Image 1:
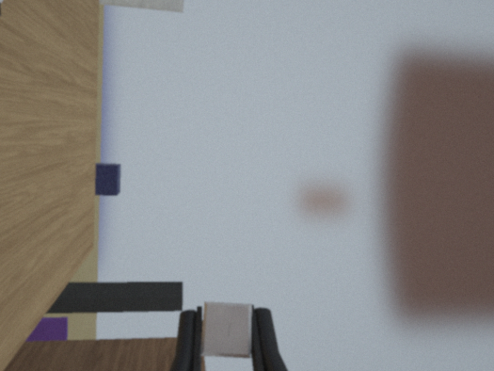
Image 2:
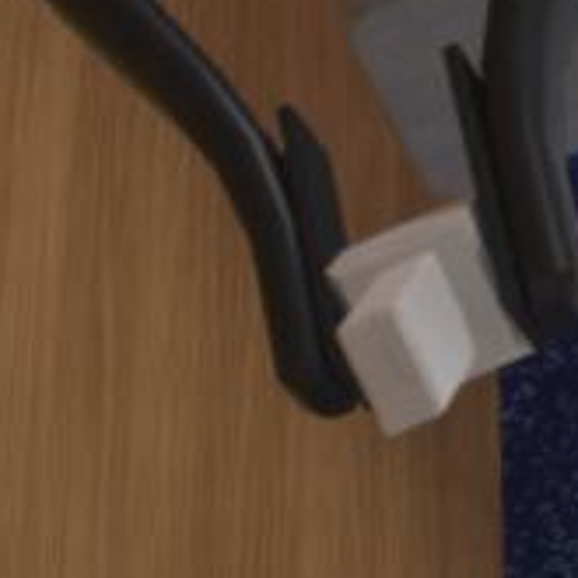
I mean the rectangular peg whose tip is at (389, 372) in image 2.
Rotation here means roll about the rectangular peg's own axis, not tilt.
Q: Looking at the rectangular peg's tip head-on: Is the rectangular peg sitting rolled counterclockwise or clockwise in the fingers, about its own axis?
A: Counterclockwise
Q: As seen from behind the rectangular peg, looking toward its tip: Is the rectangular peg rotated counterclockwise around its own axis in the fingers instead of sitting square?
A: No
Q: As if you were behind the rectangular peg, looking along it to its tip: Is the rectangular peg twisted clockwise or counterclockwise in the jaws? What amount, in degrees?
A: Clockwise, 4°
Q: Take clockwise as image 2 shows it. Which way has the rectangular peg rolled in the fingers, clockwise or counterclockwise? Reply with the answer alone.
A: Counterclockwise
